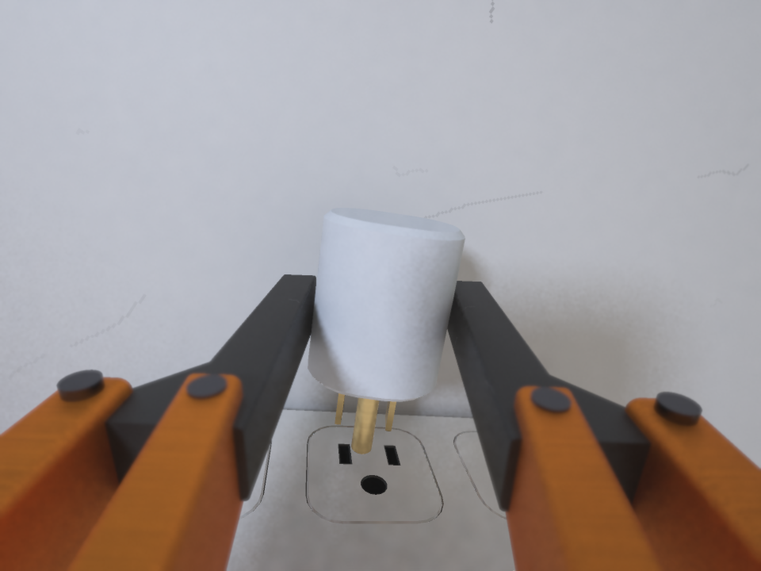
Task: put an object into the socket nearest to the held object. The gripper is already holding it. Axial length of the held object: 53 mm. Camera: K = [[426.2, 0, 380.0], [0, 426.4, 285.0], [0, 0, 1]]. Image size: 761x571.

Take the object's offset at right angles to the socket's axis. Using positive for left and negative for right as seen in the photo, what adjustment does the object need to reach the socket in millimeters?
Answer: -3 mm
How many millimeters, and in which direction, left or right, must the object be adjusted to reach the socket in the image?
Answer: 3 mm, right
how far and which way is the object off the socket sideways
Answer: 3 mm left
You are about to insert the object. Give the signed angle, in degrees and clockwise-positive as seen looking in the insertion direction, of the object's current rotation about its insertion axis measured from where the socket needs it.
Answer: +9°
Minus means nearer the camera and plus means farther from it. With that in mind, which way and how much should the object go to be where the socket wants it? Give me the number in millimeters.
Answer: +2 mm
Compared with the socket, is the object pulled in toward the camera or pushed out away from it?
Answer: Pulled in
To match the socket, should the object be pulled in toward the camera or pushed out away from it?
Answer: Pushed out
